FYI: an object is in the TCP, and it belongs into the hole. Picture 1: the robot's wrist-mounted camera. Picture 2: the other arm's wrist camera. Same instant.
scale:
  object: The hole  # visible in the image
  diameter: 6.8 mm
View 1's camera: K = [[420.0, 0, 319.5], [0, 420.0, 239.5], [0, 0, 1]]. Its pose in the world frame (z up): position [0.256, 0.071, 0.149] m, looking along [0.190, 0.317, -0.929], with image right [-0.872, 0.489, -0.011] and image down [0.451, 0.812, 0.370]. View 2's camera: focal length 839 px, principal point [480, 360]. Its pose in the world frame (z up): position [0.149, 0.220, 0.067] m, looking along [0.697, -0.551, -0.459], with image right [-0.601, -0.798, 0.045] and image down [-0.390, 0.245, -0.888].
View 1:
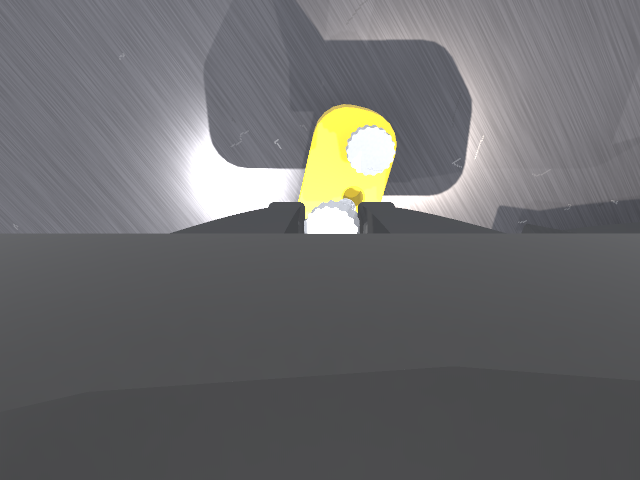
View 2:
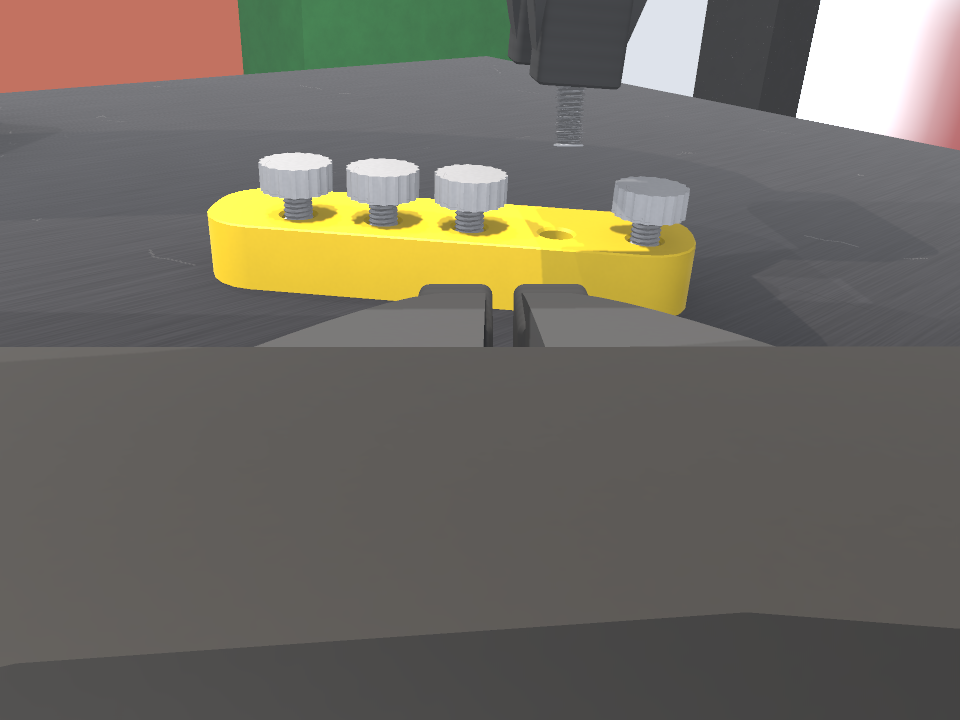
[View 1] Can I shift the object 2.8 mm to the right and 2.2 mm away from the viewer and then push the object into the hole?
Not yet. Tilt the object's tail end 12° to the right and 3° away from the viewer, pivoting on its tip. Then make that move, and guide it straight in.
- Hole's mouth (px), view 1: [353, 197]
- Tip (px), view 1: [346, 207]
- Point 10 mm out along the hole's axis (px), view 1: [355, 206]
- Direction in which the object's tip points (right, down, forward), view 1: [0.23, -0.36, 0.90]
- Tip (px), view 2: [568, 146]
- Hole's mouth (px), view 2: [556, 233]
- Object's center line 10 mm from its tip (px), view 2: [570, 92]
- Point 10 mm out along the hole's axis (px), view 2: [560, 183]
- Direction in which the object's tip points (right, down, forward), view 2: [-0.02, 0.97, 0.25]
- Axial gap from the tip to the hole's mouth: 16.6 mm
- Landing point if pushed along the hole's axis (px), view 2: [560, 227]
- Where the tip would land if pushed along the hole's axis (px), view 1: [343, 192]
